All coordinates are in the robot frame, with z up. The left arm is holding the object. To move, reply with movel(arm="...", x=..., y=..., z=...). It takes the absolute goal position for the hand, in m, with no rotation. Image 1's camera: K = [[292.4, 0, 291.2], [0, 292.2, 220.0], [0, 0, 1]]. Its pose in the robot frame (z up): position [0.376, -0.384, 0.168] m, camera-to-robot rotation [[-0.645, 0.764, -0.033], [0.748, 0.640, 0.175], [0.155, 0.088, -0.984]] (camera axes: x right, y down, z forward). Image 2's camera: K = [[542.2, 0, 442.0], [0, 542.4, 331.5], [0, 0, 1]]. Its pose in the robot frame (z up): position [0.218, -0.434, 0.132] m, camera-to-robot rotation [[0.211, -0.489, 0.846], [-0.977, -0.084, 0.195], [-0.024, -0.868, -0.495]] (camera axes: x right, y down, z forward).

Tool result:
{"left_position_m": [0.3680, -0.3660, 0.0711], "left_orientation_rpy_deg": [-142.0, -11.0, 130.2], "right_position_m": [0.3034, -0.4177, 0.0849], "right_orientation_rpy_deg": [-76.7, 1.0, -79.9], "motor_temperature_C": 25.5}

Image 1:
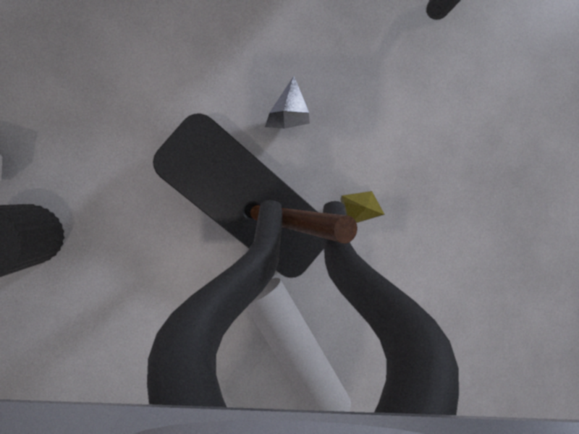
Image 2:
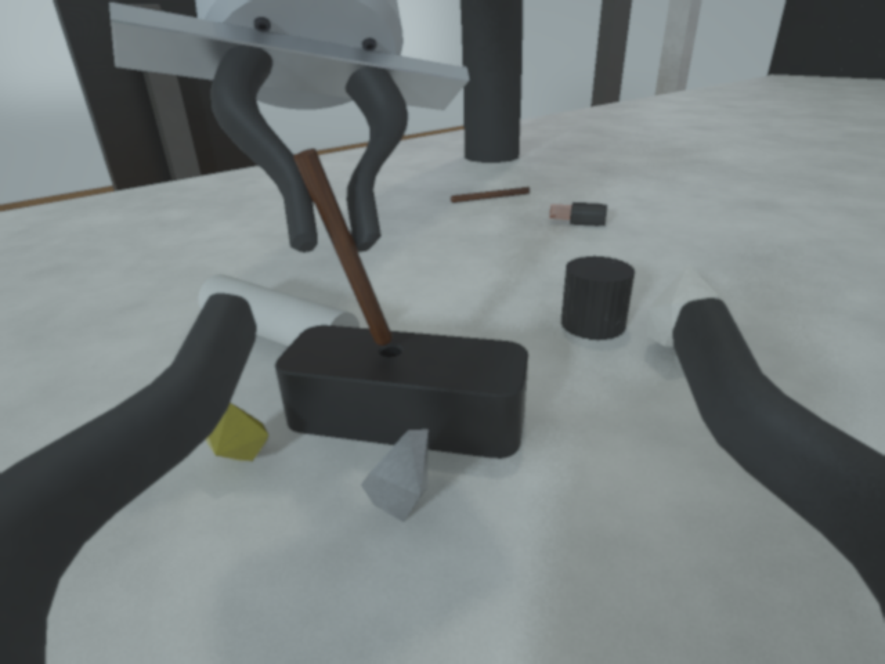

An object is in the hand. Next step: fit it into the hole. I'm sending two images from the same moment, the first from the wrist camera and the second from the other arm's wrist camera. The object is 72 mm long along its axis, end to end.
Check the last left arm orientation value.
[-142.0, -11.0, 130.2]
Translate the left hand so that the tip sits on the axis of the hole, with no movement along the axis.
movel(arm="left", x=0.3685, y=-0.3675, z=0.0711)
